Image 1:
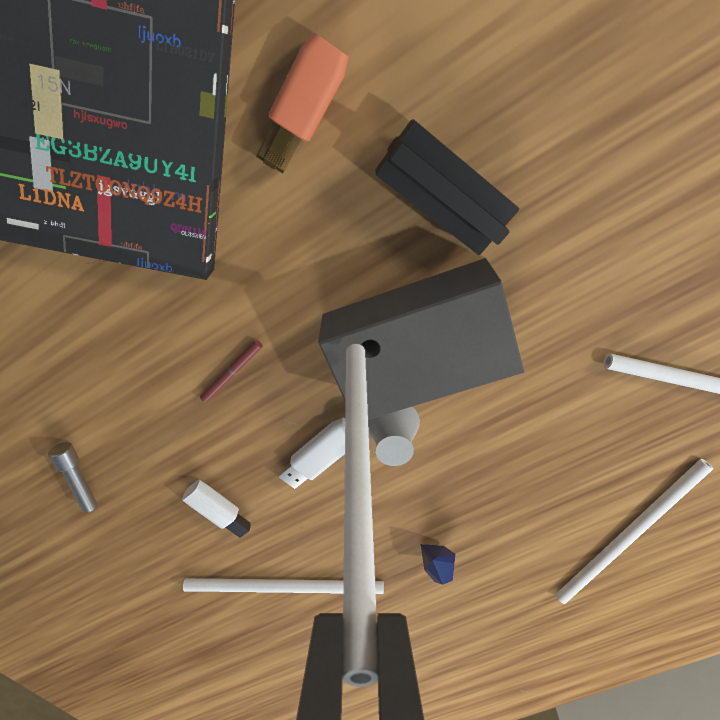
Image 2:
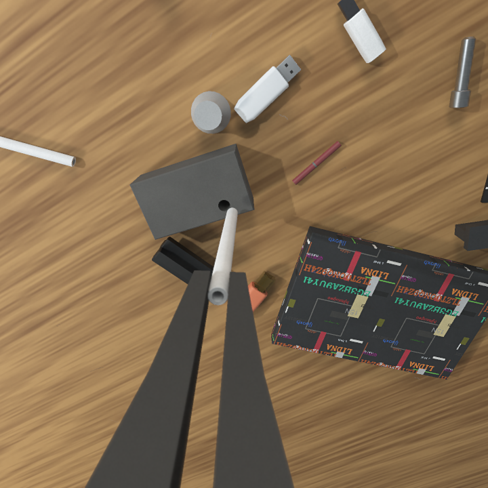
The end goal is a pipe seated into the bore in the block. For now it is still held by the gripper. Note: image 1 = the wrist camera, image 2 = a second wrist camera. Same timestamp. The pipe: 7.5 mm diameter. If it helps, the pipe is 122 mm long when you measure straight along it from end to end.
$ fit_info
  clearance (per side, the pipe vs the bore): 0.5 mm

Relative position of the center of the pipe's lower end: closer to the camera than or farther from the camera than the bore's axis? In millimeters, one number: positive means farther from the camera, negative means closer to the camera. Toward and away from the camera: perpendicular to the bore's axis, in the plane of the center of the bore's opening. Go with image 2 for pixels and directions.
2.0

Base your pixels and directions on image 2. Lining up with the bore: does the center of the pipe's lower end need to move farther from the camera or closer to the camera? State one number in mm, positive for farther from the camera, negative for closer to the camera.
-2.0

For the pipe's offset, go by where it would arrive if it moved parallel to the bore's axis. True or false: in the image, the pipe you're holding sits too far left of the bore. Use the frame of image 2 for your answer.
False

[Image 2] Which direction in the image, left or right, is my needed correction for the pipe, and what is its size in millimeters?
Left, 6.3 mm

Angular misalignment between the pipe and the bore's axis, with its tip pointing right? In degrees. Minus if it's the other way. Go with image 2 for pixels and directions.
1.4

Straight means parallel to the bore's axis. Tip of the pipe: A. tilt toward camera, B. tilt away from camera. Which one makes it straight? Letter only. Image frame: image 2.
A
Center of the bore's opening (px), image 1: [370, 348]
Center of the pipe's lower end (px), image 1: [355, 351]
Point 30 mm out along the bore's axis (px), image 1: [371, 386]
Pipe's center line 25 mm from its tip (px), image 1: [356, 389]
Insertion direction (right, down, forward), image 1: [0.00, -0.48, 0.88]
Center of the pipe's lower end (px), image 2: [232, 213]
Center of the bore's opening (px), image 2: [224, 205]
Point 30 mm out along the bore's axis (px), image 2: [221, 220]
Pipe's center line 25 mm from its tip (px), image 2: [230, 223]
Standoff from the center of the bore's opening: 7.6 mm
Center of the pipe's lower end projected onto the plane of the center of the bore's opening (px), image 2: [232, 209]
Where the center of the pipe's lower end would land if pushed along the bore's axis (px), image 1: [355, 343]
